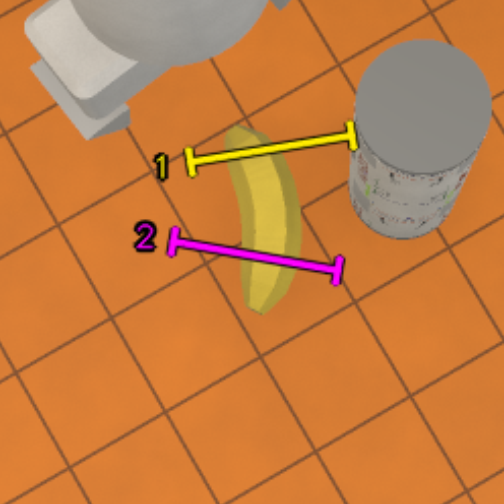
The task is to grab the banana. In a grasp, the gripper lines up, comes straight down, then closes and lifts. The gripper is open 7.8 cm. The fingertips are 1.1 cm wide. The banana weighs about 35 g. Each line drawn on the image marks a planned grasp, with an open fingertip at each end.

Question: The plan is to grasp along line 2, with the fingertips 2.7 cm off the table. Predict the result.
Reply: The fingers miss it, and close on air.
